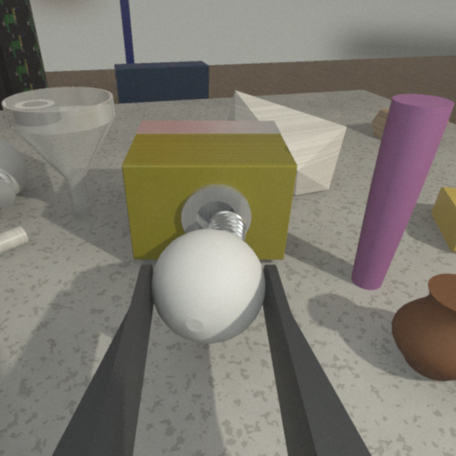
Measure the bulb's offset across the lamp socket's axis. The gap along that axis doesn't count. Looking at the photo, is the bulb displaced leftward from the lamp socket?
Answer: No

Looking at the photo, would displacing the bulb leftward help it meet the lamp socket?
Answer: Yes

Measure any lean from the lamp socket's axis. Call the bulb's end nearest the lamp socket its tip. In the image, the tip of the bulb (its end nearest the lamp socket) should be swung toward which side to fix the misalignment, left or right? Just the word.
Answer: left
